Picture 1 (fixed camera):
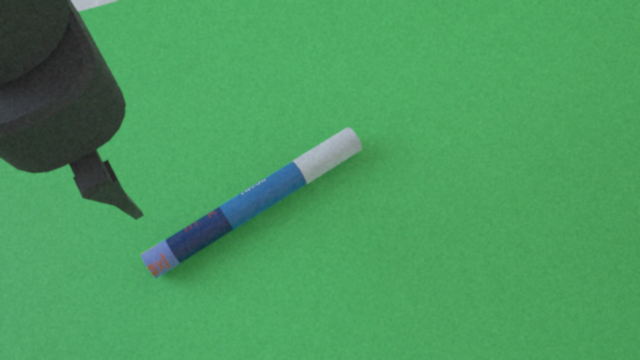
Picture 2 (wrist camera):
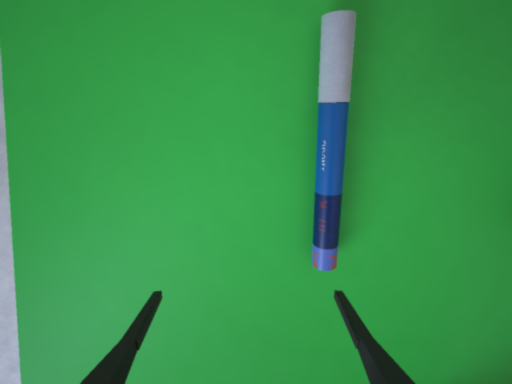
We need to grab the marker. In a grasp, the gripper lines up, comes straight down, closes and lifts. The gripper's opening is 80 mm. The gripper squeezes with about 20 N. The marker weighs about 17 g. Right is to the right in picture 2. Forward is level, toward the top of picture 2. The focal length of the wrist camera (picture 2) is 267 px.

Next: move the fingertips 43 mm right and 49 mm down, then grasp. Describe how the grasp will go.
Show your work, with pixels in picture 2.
Open fingertips: (254, 240) and (378, 241)
Their height above the table: 6 mm
Way in: clear.
The fingers overlap it by 10 mm from their tips.
Width at the pads: 15 mm
Once gripped, the pads press on it head-on.
Weight: about 17 g
Center of mass: (330, 157), 55 mm horizontally from the middle of where it's gripped
The pads can hold that.
Answer: It's held firmly, and lifts cleanly.
